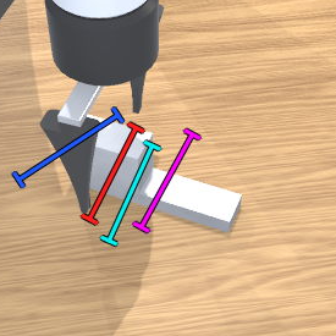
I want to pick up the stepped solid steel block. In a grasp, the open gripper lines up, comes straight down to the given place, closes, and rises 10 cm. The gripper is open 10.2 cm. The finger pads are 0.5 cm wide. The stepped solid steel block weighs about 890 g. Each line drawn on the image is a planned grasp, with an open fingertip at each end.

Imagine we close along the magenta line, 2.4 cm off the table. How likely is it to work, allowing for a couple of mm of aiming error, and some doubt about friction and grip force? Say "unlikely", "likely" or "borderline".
unlikely
